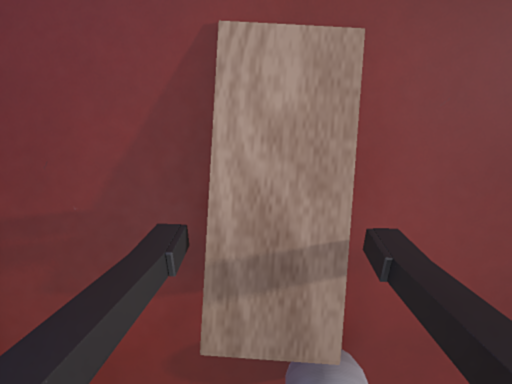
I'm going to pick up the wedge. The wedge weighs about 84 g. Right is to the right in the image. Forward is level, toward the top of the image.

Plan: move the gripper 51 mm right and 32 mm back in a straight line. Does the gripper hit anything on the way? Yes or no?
Yes
